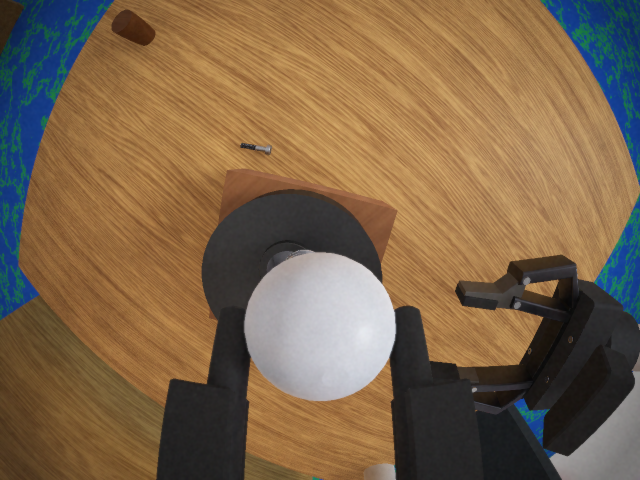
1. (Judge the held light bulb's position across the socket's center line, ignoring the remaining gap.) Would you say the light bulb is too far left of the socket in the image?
No
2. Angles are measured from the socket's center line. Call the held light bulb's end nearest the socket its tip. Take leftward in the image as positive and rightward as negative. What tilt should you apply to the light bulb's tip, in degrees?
-9°
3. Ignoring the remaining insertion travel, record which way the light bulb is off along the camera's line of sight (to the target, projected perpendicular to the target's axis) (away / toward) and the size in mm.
Toward, 8 mm
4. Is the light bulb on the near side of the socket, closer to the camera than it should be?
Yes
